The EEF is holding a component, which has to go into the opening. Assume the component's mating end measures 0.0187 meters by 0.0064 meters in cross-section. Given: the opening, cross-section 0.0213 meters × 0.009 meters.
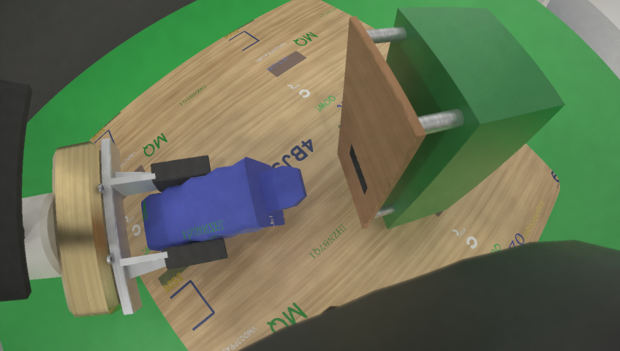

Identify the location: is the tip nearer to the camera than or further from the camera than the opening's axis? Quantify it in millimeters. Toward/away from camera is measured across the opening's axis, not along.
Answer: 1.7 mm further

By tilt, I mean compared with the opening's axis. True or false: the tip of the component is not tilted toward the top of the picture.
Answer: False

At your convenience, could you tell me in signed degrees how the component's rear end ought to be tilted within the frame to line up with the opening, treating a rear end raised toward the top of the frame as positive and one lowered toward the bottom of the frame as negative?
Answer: +3°

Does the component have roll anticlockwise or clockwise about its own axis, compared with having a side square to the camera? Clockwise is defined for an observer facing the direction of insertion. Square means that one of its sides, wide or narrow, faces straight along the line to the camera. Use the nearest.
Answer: Anticlockwise

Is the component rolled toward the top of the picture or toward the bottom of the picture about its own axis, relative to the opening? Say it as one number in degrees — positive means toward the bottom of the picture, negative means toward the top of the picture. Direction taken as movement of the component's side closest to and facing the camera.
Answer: +12

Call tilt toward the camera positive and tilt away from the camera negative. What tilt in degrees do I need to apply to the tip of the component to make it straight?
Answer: -18°

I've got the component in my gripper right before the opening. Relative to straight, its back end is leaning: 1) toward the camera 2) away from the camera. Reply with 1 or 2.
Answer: 2

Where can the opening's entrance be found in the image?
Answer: (358, 169)

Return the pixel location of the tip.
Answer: (302, 182)

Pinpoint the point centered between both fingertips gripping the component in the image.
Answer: (216, 208)

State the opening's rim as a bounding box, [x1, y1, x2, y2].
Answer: [349, 144, 367, 194]

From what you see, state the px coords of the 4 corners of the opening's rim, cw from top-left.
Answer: (351, 144), (367, 186), (364, 194), (349, 154)

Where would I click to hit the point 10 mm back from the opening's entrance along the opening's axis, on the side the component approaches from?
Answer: (336, 174)

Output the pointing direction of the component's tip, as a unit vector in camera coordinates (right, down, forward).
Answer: [0.92, -0.29, -0.25]

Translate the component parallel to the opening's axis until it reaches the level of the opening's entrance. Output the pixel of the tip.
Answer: (356, 168)
